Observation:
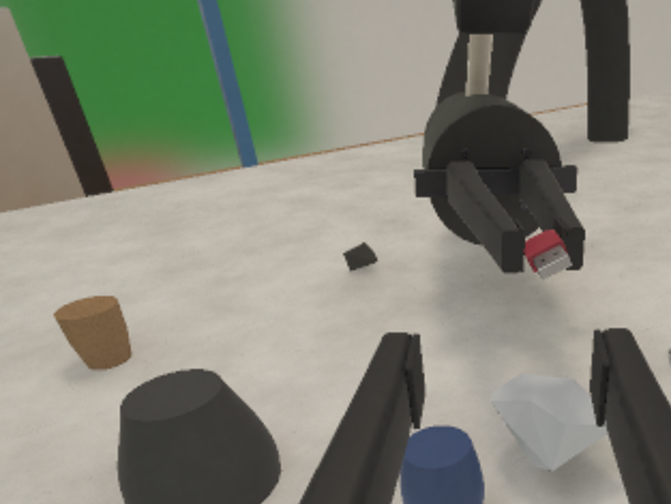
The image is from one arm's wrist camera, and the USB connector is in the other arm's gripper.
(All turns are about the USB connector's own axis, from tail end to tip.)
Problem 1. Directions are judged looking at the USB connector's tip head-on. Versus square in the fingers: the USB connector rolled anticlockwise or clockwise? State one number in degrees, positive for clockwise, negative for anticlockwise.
-26
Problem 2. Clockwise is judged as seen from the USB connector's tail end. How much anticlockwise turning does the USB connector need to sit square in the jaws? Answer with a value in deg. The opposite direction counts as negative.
26
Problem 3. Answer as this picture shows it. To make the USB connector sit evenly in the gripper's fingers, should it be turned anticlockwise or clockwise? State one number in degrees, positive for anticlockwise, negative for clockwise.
-26
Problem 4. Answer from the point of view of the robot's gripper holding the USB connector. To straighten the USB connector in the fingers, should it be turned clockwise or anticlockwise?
anticlockwise
